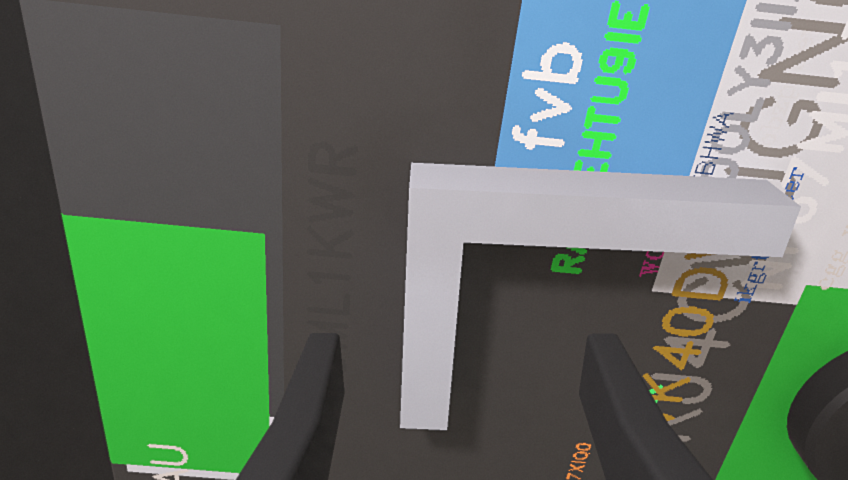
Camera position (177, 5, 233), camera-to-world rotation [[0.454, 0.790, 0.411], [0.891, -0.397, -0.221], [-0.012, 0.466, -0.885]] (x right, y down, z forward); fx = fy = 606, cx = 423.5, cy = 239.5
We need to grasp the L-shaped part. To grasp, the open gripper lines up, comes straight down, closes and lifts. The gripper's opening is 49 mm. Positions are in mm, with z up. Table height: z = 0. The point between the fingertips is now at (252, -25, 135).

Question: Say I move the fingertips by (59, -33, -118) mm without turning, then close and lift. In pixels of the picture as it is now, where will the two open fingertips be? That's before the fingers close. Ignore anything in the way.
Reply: (382, 310) and (496, 311)

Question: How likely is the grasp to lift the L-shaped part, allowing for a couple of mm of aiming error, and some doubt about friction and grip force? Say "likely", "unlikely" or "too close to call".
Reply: likely

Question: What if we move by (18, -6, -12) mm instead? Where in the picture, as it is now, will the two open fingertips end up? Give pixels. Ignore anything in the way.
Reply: (365, 394) and (573, 394)

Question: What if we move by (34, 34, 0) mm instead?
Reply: (559, 421) and (788, 422)

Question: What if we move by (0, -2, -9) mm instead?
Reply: (338, 340) and (563, 341)

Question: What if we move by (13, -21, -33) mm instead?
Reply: (315, 347) and (497, 347)
